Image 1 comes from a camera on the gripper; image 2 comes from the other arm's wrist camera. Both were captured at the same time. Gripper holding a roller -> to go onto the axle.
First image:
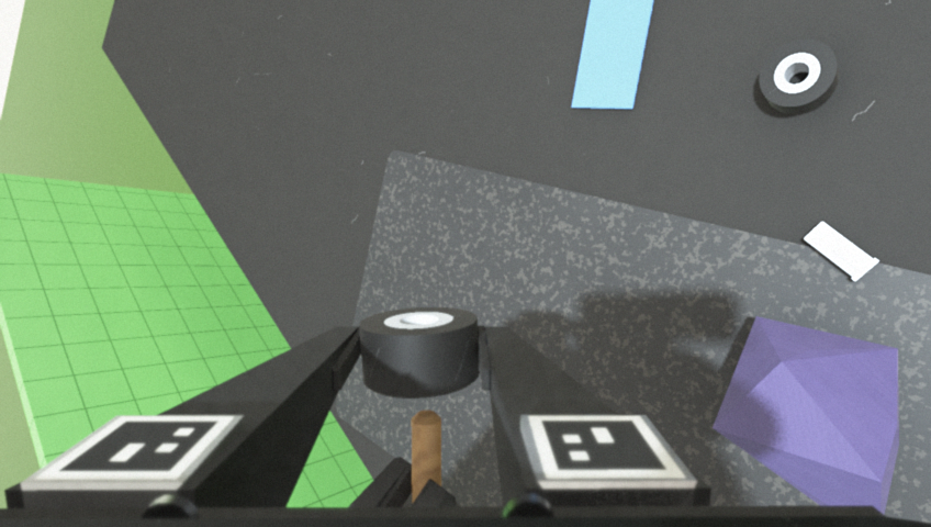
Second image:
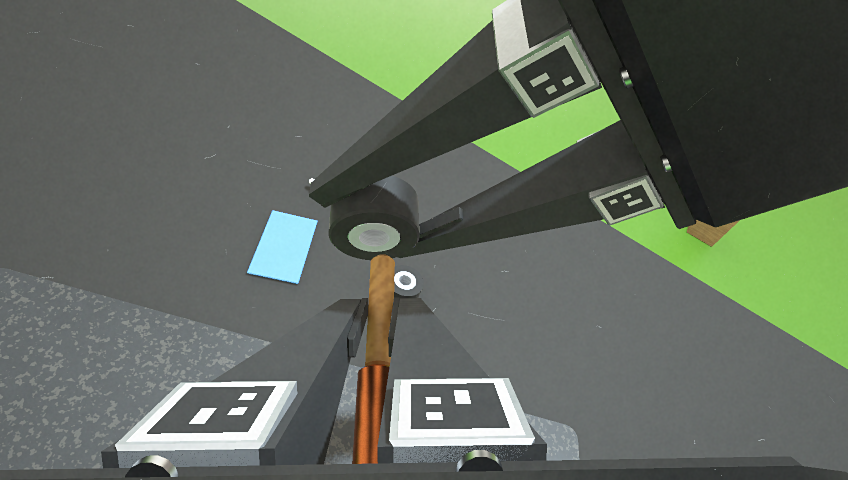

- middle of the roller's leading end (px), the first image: (421, 377)
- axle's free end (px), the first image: (426, 413)
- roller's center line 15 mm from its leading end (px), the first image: (419, 322)
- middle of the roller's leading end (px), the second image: (374, 238)
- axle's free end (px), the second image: (382, 258)
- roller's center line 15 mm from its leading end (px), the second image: (375, 203)
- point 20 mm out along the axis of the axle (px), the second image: (384, 211)
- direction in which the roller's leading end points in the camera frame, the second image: [0.04, 0.83, -0.55]
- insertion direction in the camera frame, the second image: [0.02, 0.81, -0.58]
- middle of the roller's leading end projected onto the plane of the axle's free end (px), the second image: (373, 259)
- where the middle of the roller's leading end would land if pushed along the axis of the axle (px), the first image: (422, 408)

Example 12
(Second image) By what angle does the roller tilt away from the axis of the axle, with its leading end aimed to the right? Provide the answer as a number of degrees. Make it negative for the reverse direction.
1

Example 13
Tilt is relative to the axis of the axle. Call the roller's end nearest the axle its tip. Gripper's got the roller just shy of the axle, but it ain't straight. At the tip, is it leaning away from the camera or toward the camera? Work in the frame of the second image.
Away

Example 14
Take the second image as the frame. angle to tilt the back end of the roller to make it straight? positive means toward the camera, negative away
-2°

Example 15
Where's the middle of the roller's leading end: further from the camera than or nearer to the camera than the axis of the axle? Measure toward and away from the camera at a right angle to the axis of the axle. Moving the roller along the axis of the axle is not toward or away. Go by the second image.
further

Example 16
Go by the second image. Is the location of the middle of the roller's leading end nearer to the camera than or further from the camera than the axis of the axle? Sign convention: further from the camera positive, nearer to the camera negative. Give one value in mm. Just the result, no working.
1.0
